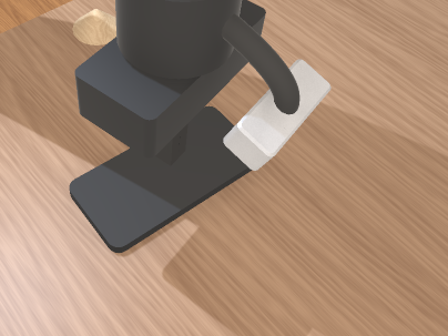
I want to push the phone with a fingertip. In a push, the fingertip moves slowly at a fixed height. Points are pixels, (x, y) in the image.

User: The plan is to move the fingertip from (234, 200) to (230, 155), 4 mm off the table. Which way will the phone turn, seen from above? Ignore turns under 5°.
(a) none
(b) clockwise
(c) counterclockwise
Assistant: c

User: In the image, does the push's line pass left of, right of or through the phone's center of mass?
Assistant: Right of it

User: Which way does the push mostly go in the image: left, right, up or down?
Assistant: up
